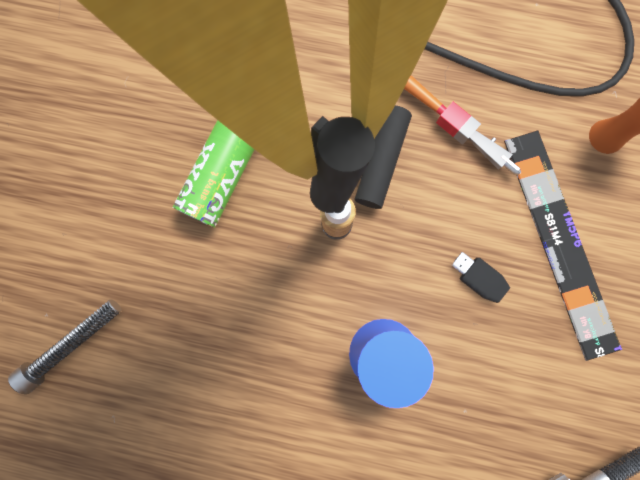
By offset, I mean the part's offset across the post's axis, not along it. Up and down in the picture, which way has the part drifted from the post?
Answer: Up
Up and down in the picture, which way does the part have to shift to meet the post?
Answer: Down
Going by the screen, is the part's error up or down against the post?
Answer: The error is up on the screen.
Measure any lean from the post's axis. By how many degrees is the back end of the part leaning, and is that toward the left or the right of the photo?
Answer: 5°, toward the right.
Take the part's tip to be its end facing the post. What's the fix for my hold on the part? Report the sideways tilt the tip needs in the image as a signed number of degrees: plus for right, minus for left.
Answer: 5°
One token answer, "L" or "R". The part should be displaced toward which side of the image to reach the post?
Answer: R
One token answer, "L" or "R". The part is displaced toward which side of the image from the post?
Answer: L
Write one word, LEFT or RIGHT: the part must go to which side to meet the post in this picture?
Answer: RIGHT
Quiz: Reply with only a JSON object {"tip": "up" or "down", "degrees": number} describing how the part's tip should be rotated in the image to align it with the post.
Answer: {"tip": "up", "degrees": 2}
